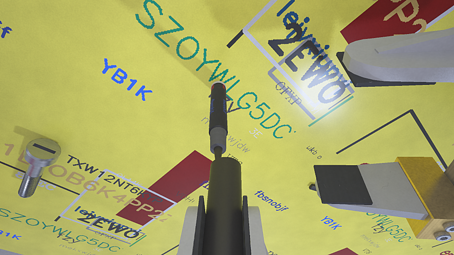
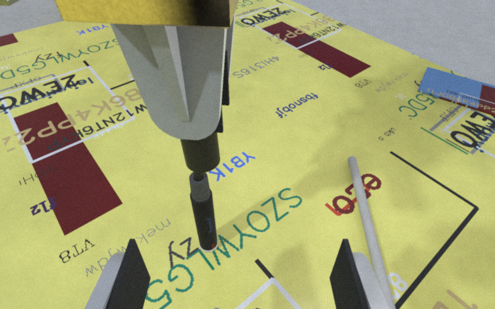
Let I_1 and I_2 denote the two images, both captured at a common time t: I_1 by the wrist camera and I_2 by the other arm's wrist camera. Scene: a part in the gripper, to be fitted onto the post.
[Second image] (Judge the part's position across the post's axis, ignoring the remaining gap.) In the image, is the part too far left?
No

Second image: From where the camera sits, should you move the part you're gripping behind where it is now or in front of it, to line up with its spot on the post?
Behind
